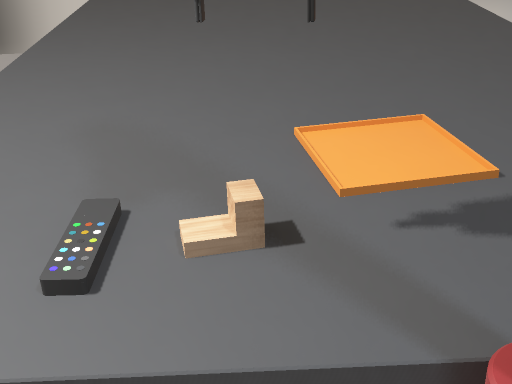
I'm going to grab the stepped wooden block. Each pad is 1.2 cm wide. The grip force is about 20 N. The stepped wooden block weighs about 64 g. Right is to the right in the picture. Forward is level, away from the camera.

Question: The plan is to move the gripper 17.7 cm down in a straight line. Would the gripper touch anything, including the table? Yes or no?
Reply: No
